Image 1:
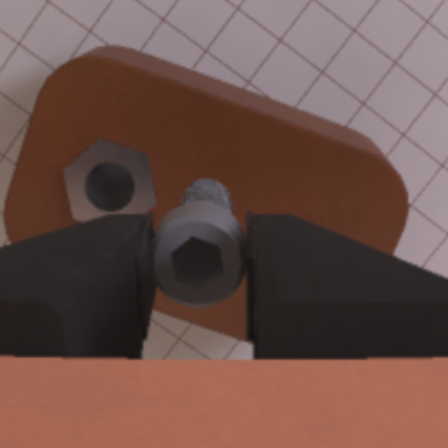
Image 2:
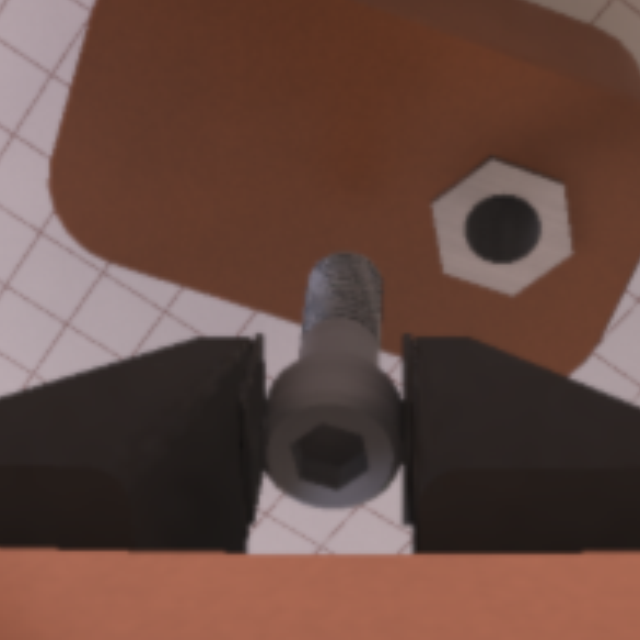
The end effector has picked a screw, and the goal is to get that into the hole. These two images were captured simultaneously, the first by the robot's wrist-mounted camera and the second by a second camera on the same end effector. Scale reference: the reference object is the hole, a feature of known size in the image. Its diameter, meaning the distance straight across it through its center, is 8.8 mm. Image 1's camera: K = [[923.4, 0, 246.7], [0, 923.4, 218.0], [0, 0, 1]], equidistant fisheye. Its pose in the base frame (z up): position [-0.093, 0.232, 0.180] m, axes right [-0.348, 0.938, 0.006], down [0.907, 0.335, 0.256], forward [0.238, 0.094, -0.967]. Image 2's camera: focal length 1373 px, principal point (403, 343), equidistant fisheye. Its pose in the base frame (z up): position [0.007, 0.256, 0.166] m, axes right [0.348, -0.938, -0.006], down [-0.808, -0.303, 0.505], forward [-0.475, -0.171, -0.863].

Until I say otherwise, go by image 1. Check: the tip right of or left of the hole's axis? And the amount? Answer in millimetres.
Right, 17.2 mm

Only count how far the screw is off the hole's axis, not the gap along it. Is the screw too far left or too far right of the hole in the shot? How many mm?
Right, 17.2 mm

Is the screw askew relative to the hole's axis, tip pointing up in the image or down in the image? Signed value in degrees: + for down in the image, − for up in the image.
0

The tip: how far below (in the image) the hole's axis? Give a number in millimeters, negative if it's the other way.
-0.3

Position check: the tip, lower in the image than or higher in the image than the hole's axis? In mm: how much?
Higher, 0.3 mm
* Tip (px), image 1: (206, 202)
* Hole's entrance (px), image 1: (109, 187)
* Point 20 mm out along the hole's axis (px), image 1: (91, 216)
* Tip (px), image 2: (345, 283)
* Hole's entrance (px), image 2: (502, 229)
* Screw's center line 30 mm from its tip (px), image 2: (331, 447)
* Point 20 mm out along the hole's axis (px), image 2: (514, 316)
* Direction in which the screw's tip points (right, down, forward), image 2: [0.01, -0.50, 0.86]
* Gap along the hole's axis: 12.6 mm
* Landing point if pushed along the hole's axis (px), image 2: (350, 231)
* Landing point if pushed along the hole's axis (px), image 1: (209, 185)

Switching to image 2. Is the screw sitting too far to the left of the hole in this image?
Yes

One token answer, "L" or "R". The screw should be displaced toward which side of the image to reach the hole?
R
